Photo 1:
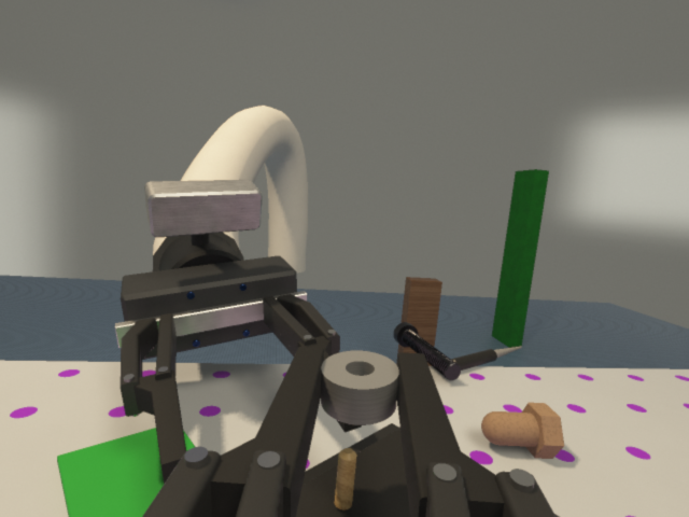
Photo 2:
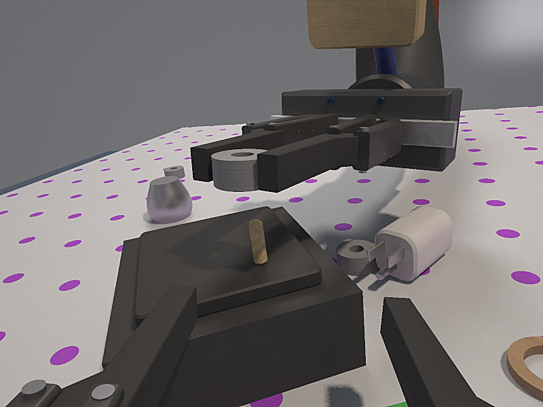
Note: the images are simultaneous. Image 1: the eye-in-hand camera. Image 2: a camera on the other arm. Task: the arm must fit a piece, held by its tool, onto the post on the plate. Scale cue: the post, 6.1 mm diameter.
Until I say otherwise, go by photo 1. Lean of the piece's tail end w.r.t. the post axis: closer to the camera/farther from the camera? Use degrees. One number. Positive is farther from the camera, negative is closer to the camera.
-5
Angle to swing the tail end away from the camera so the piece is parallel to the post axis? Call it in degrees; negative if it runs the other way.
5
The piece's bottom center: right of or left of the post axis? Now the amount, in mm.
Right, 1.9 mm
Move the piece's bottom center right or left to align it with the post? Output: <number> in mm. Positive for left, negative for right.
1.9
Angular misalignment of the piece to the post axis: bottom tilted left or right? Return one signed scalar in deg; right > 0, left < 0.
3
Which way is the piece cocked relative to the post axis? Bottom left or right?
Right
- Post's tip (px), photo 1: (348, 450)
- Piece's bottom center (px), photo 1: (358, 401)
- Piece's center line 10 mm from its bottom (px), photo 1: (359, 374)
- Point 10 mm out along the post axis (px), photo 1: (350, 423)
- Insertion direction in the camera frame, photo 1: [-0.08, 0.99, 0.15]
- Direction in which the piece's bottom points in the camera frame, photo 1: [-0.03, 0.97, 0.23]
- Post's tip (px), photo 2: (254, 220)
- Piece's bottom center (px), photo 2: (243, 183)
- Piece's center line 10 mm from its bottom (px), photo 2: (242, 160)
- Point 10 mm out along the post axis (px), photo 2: (251, 198)
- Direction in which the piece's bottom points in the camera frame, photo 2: [0.03, 0.95, 0.30]
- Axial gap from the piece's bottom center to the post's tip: 17.2 mm
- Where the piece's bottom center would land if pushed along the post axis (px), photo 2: (249, 221)
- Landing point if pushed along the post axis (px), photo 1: (354, 449)
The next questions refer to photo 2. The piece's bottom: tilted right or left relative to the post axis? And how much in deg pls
Left, 5°
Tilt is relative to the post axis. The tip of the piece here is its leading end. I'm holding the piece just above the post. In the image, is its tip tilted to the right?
No
